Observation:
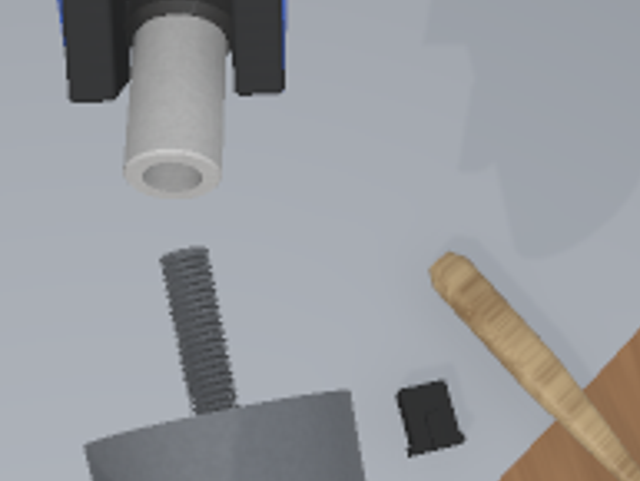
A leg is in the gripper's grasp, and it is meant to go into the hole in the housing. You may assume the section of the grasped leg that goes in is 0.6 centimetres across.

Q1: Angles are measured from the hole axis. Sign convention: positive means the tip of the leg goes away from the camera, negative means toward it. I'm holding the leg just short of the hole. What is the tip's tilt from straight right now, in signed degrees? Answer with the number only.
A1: -14
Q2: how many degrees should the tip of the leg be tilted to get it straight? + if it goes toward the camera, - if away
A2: -14°
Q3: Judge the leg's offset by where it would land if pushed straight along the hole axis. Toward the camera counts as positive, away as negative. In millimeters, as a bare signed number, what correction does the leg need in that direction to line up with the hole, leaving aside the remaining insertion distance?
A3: -3
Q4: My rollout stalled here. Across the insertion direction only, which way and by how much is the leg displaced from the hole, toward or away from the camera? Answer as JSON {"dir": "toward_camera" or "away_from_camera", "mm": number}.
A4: {"dir": "toward_camera", "mm": 3}
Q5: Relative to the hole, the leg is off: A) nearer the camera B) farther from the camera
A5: A
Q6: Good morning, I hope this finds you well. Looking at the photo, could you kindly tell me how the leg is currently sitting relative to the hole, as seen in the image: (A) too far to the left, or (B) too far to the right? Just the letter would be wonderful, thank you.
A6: B
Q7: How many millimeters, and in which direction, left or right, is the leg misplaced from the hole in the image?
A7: 2 mm, right
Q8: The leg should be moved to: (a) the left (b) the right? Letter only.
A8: a
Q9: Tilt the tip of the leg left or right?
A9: Right
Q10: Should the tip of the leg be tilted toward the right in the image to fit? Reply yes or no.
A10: yes
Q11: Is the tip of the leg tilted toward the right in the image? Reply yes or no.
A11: no
